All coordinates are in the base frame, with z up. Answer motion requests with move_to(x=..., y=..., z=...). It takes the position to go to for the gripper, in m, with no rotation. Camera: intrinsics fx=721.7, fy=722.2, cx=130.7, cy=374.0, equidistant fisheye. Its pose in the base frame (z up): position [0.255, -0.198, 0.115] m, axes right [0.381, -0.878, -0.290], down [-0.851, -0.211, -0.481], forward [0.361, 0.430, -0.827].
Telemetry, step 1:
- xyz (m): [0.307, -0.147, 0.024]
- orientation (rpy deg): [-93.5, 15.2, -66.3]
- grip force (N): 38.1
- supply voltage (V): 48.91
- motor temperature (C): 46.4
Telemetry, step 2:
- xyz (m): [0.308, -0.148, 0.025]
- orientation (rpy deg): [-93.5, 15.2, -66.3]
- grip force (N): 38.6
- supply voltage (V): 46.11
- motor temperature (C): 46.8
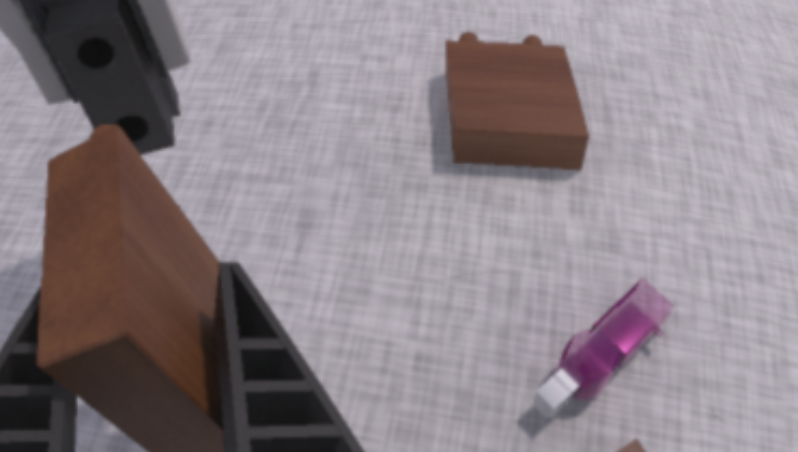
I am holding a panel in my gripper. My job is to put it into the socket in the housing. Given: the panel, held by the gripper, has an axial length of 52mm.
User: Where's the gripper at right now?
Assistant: [0.308, -0.148, 0.025]
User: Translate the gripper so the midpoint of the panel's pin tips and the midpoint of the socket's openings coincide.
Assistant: move_to(x=0.329, y=-0.134, z=0.026)
